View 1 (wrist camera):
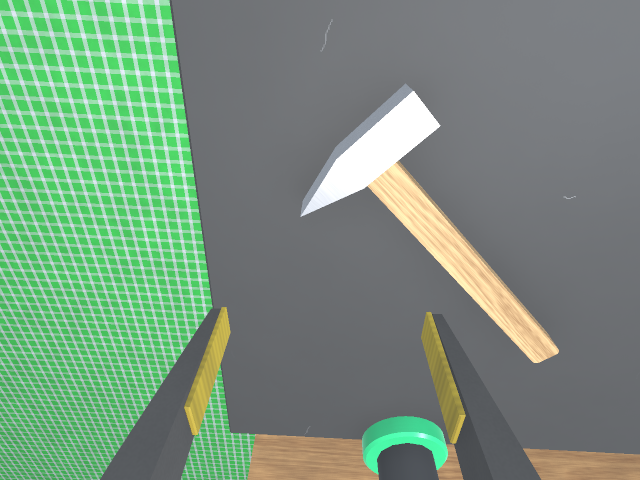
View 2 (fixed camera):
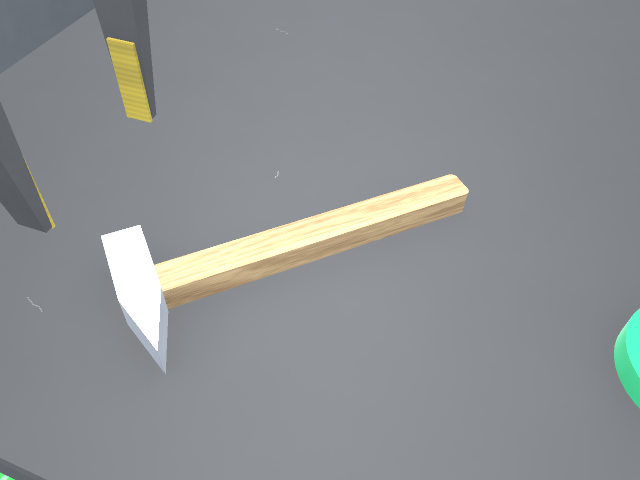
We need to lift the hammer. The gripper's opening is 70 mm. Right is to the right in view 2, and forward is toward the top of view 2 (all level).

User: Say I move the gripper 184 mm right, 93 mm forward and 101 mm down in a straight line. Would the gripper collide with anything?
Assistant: No.
